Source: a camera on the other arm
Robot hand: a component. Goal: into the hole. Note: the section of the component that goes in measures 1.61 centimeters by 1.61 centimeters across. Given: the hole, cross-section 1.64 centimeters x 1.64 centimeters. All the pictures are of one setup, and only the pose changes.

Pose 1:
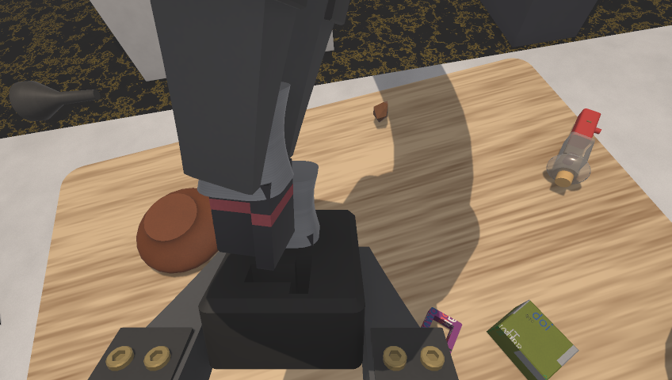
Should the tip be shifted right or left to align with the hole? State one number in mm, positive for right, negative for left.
5.5
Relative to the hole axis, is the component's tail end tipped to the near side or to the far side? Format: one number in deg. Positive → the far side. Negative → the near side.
-3
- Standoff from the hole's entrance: 7.7 mm

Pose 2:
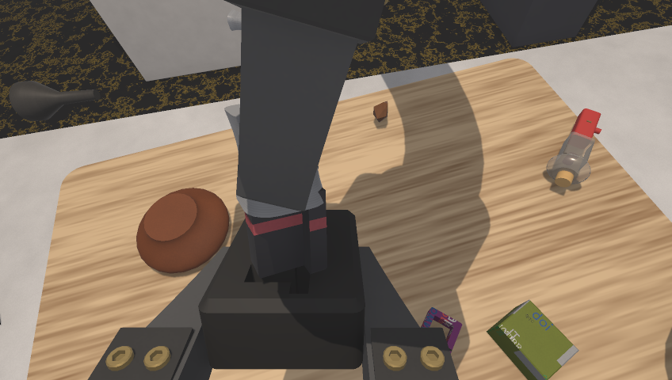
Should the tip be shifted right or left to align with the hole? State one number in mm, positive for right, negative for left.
-1.9
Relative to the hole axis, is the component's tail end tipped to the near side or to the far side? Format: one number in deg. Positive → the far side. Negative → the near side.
0
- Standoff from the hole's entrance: 3.0 mm

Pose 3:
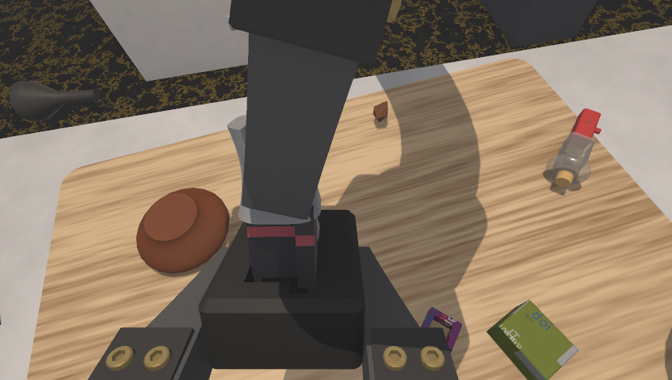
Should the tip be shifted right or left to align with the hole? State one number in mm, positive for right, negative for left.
-1.9
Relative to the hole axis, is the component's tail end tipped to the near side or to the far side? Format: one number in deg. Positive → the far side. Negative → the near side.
0
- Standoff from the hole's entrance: 0.2 mm
